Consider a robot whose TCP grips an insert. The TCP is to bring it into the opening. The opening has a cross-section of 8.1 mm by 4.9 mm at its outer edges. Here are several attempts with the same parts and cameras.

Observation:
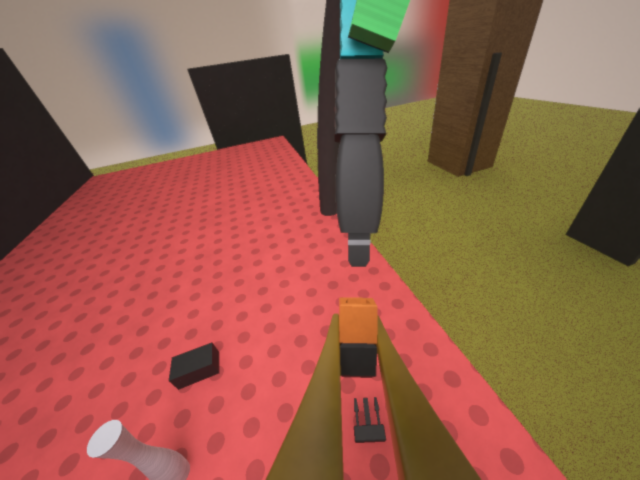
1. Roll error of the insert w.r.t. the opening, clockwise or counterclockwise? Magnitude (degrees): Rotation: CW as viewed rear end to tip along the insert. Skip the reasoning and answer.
0°
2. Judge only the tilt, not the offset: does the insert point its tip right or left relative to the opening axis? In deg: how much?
0°
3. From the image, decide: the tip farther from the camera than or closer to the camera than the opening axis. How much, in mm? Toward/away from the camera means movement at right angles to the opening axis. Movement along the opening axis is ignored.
0.2 mm farther
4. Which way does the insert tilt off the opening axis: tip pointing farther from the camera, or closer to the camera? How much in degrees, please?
0°
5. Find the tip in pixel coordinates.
[358, 266]
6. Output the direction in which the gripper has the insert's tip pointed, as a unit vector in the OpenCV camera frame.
[-0.01, 1.00, 0.03]
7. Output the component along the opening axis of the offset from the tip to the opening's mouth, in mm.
11.4

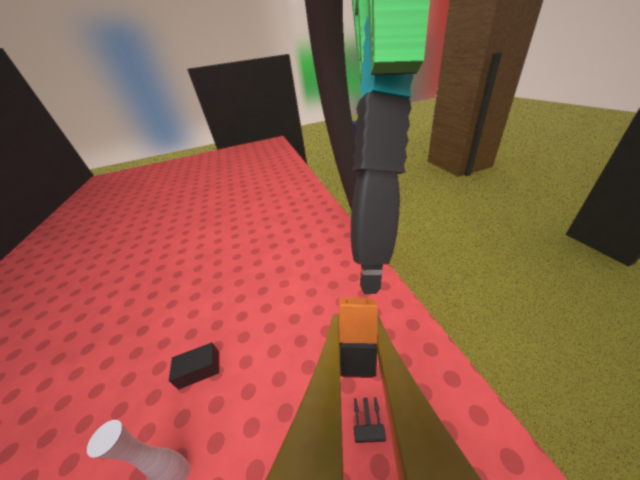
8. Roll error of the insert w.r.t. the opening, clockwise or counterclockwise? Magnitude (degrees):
15° counterclockwise
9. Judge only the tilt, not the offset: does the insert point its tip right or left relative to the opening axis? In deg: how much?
3° left
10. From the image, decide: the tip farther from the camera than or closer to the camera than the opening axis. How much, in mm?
6.6 mm farther
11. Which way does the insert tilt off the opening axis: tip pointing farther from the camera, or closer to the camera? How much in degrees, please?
5° farther
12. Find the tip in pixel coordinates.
[368, 292]
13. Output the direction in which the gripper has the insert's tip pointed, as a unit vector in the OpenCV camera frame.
[-0.05, 0.99, 0.13]
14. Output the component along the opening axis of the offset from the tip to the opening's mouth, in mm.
1.1

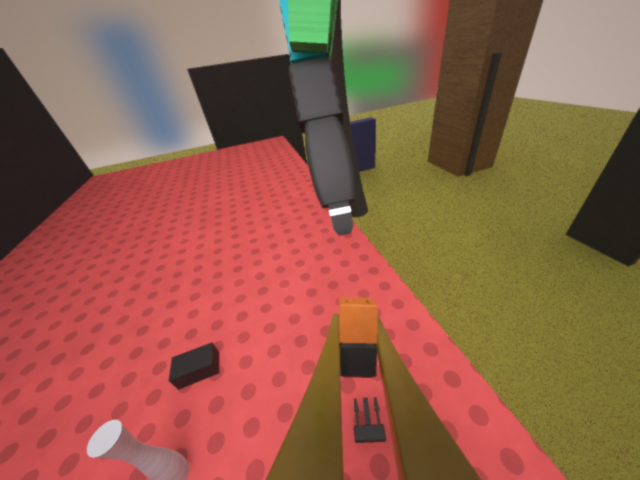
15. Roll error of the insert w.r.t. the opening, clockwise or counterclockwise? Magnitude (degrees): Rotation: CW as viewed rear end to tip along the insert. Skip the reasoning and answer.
0°
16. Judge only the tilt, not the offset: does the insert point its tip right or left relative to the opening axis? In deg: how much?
13° right
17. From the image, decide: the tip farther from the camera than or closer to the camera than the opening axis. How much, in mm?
4.6 mm farther
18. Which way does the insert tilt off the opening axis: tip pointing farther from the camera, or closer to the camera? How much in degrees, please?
8° closer
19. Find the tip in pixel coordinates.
[344, 234]
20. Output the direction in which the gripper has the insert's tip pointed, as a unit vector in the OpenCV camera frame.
[0.19, 0.97, -0.12]
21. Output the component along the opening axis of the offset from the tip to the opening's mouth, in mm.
21.7

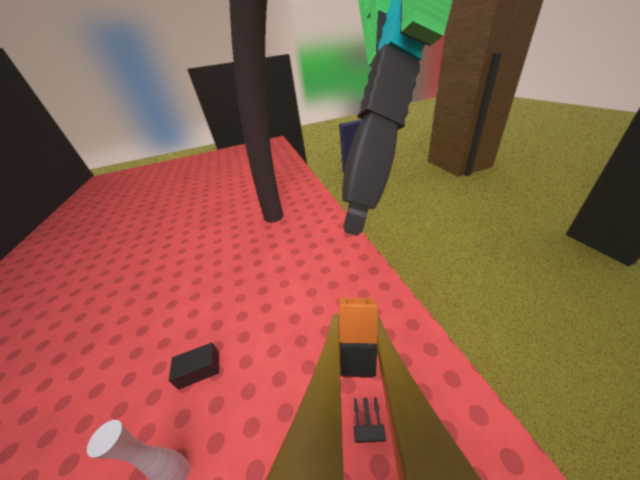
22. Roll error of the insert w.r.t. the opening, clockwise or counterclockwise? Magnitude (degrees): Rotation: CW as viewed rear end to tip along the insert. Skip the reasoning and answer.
20° counterclockwise
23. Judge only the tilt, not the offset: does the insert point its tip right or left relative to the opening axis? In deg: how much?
14° left
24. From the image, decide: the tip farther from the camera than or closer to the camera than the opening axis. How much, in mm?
8.5 mm farther
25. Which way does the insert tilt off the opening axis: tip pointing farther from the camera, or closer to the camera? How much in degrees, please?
2° closer
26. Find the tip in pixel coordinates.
[350, 234]
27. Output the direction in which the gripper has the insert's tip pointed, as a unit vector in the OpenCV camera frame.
[-0.26, 0.97, 0.03]
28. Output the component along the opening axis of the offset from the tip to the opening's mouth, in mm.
21.7

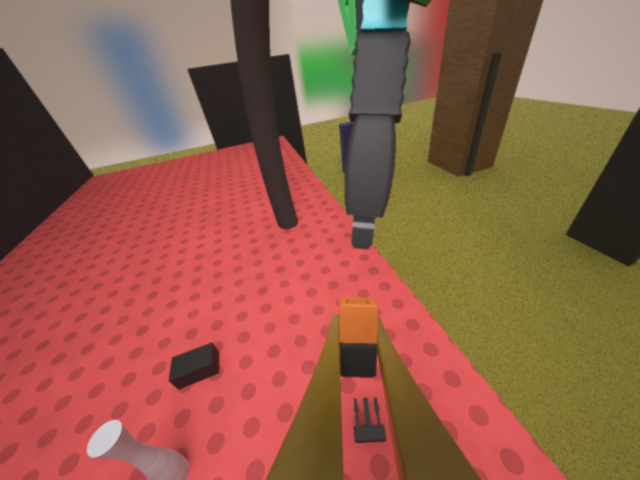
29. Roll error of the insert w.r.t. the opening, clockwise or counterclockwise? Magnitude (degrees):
9° clockwise
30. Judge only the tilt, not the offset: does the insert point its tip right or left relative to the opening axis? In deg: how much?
5° left
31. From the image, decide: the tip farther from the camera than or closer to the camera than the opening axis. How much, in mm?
3.0 mm farther
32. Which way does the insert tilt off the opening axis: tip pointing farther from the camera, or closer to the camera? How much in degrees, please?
6° farther
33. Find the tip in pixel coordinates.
[361, 248]
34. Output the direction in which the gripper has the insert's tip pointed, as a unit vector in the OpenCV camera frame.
[-0.08, 0.99, 0.14]
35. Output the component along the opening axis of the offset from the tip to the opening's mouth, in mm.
17.1

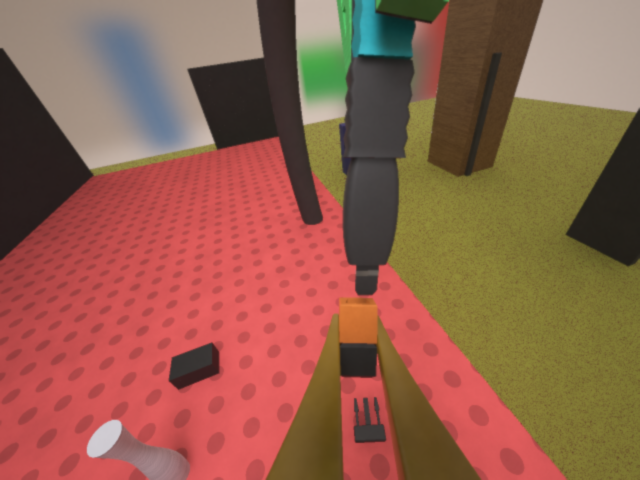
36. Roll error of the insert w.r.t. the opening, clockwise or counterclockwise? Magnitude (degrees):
6° counterclockwise
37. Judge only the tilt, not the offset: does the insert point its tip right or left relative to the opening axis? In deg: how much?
2° left
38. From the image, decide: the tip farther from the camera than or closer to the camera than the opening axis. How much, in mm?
1.6 mm closer
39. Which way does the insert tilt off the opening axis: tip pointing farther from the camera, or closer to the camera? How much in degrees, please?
14° farther
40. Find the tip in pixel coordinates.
[364, 293]
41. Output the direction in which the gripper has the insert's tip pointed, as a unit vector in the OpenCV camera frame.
[-0.02, 0.96, 0.27]
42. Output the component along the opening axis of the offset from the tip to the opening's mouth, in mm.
3.0

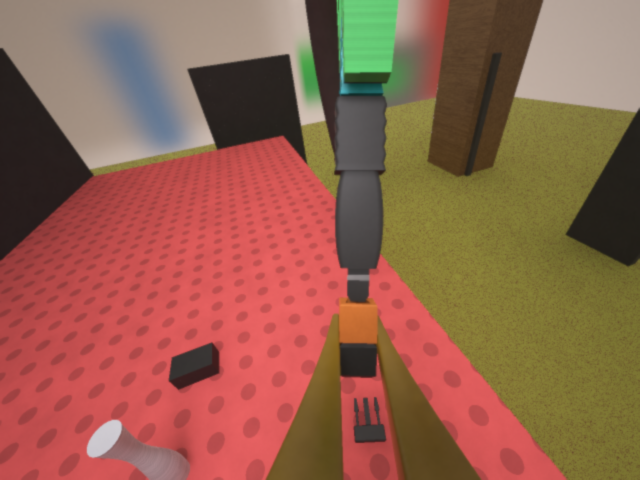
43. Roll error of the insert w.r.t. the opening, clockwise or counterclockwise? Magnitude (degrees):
0°
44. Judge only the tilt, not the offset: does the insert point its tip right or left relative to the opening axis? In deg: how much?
0°
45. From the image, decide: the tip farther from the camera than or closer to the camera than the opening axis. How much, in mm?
0.0 mm
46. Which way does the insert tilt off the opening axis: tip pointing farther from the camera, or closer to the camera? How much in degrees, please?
0°
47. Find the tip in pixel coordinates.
[357, 300]
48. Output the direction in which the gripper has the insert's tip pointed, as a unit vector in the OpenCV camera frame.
[-0.01, 1.00, 0.03]
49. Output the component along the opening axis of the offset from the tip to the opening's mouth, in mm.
0.2
